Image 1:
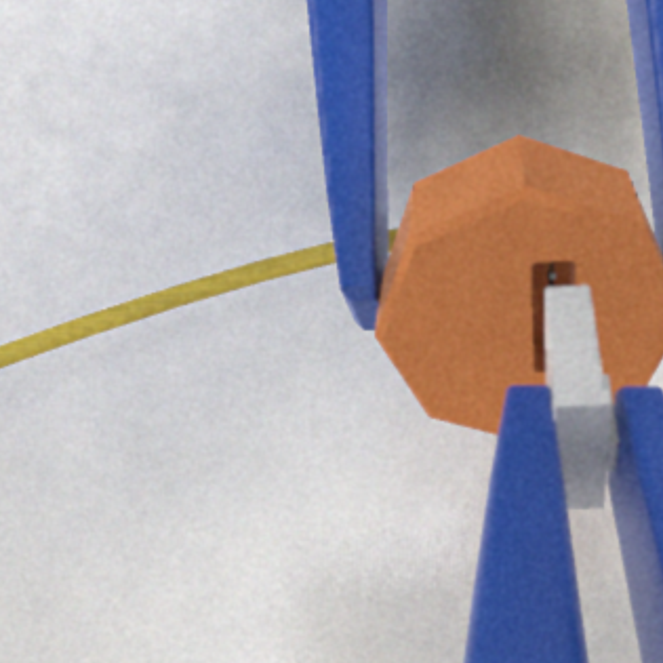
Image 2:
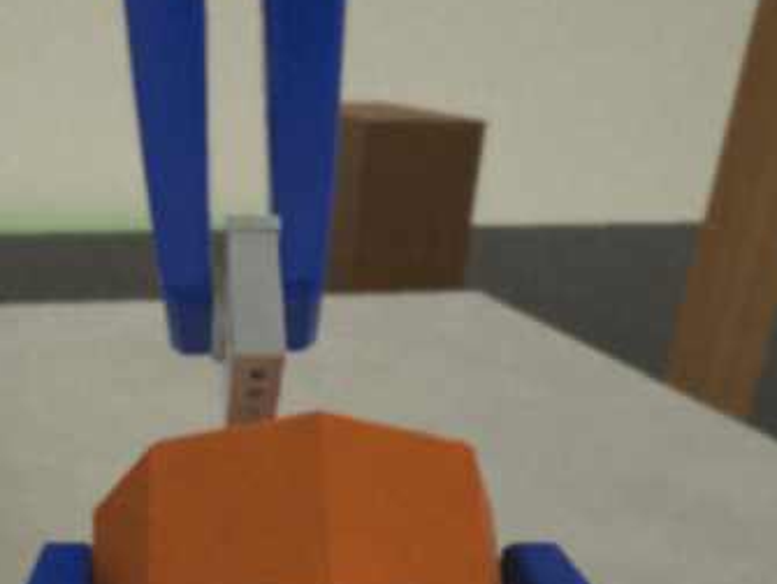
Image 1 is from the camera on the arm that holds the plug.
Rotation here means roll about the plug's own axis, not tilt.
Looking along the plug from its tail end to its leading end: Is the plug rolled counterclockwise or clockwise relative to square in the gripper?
counterclockwise

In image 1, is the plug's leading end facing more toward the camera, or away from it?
away

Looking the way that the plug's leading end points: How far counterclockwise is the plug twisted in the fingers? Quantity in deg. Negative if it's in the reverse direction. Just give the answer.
4.7

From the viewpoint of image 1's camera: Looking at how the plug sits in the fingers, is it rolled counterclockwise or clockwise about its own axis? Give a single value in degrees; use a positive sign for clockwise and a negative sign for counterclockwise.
-4.7
